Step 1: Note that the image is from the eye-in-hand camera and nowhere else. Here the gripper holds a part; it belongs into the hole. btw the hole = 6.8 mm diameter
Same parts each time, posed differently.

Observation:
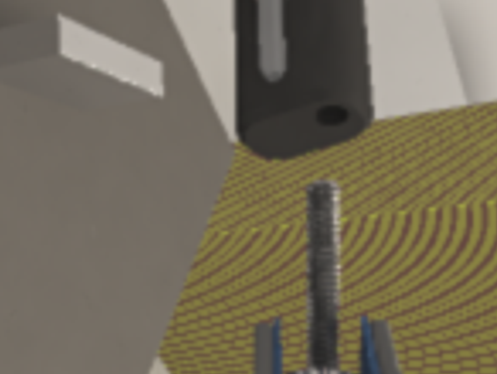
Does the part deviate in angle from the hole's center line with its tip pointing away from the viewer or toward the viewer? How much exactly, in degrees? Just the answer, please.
Toward, 11°
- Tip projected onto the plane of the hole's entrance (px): (318, 106)

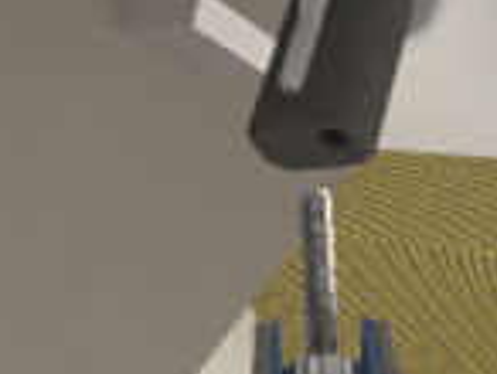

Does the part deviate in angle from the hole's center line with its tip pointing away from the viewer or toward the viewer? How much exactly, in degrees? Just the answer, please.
Away, 2°
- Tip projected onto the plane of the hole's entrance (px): (336, 118)

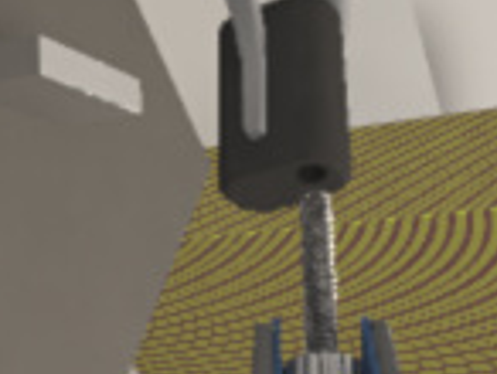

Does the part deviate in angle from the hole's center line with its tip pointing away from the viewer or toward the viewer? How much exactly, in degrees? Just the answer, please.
Away, 2°
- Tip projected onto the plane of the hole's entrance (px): (312, 155)

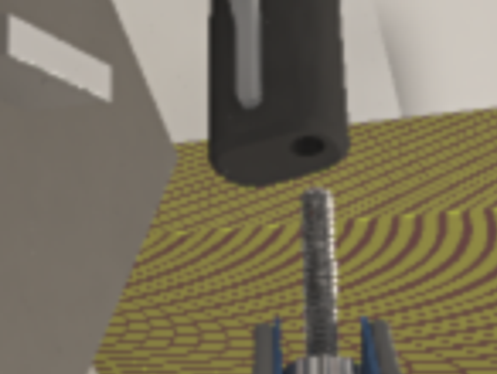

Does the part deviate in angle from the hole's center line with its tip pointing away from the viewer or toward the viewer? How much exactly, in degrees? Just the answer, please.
0°
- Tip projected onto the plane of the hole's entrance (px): (313, 156)

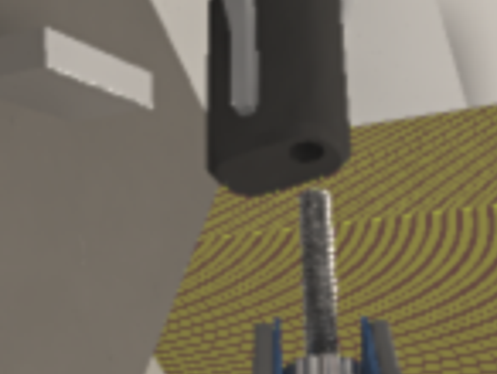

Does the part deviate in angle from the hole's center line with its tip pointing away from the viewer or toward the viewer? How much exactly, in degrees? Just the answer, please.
0°
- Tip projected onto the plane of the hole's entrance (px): (313, 175)

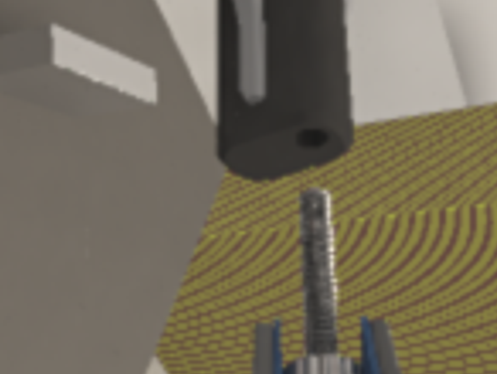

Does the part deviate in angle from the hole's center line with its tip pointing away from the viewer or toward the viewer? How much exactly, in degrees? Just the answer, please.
0°
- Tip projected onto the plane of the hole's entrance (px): (311, 138)

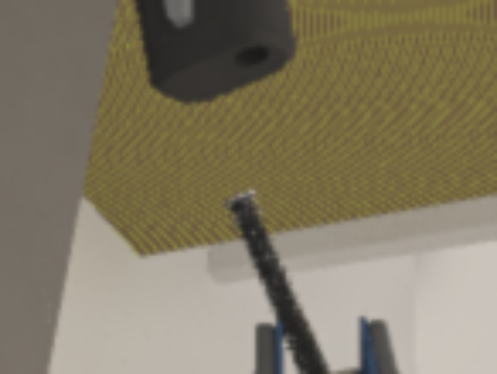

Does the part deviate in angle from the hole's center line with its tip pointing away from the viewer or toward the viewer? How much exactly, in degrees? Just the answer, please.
Toward, 17°
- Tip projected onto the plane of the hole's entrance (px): (213, 71)

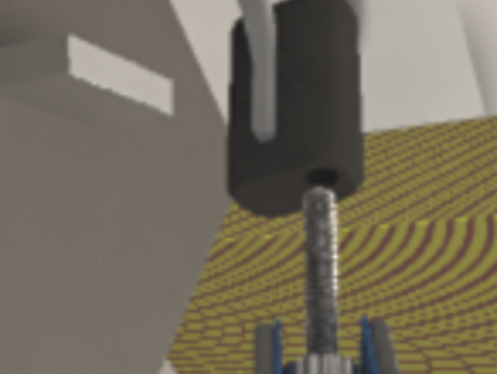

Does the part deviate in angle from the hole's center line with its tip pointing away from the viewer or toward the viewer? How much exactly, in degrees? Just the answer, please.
0°
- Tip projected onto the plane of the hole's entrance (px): (318, 169)
